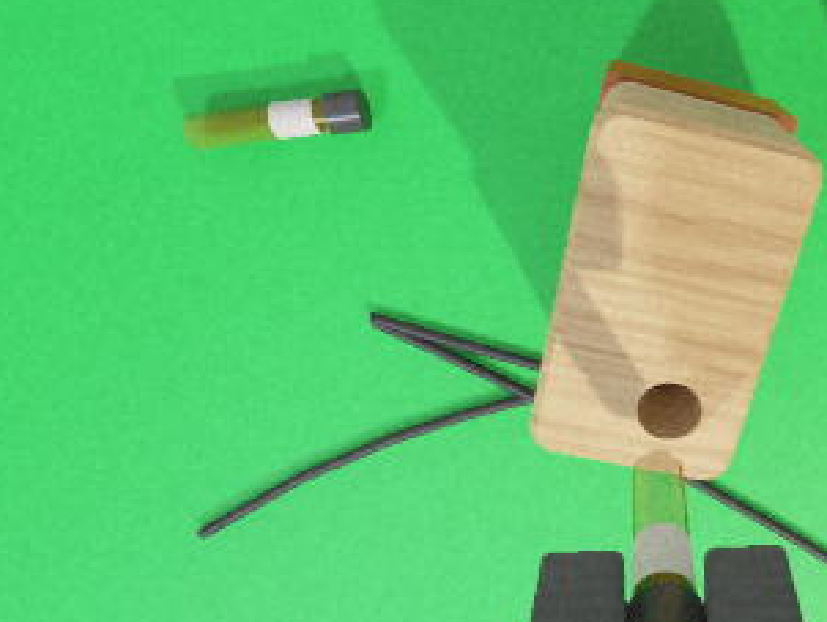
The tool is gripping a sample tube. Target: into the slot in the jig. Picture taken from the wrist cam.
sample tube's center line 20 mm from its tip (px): [661, 540]
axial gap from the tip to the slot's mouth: 9.8 mm
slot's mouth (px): [669, 411]

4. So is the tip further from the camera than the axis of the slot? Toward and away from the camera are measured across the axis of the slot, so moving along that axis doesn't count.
yes

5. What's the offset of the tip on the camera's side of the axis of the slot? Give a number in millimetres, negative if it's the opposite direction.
-6.4
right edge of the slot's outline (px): [702, 410]
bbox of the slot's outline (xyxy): [636, 382, 701, 439]
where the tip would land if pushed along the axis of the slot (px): [657, 440]
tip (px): [657, 470]

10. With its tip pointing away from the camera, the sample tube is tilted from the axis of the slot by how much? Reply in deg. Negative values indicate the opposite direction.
3
